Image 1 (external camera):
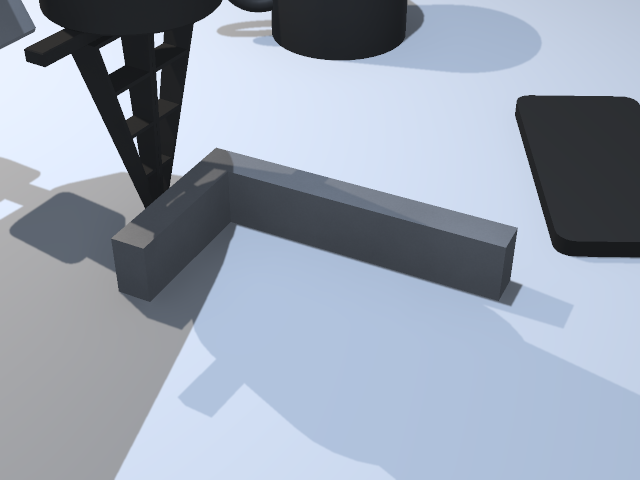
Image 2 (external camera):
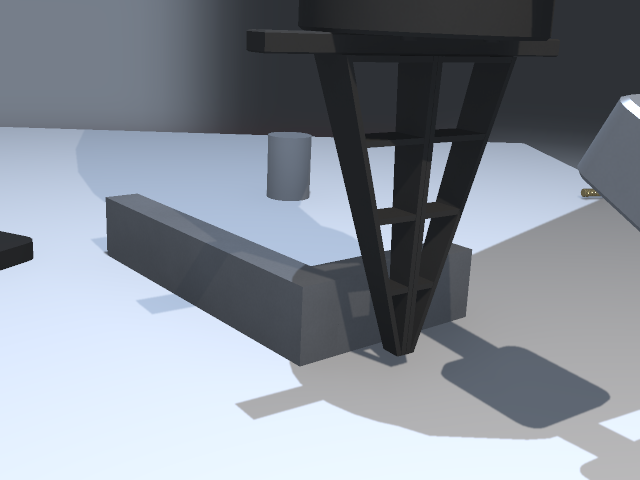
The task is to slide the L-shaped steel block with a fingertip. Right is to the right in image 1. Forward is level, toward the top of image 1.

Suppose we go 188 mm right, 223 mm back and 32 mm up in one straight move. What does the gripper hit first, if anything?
The L-shaped steel block
